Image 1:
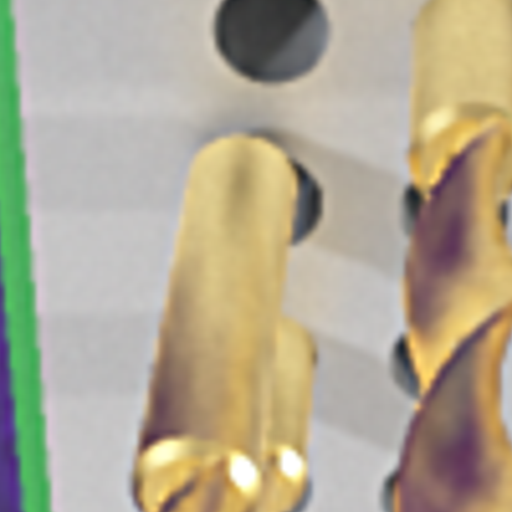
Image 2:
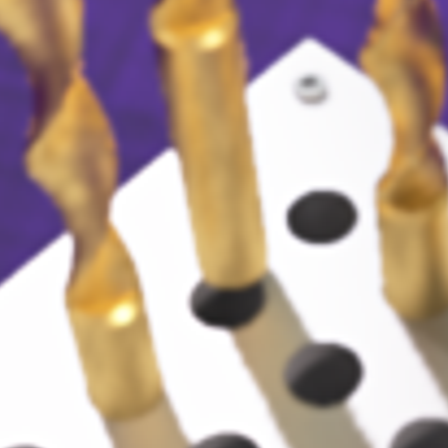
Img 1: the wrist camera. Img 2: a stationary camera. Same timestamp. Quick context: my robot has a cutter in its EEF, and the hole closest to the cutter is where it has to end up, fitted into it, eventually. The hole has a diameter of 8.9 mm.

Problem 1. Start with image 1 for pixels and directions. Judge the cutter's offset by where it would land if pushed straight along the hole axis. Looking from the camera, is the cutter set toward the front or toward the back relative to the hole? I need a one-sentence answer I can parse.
It is set toward the front.
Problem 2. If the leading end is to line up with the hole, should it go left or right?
Right
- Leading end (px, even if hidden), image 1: (243, 179)
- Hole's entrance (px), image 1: (268, 203)
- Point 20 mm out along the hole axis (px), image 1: (249, 352)
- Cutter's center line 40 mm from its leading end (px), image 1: (192, 505)
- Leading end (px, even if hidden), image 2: (233, 260)
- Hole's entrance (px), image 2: (225, 299)
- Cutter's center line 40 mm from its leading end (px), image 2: (192, 6)
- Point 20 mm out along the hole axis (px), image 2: (205, 184)
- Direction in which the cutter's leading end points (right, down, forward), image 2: [0.00, 0.65, 0.76]
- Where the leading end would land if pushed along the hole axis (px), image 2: (235, 271)
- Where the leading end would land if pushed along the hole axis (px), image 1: (244, 165)
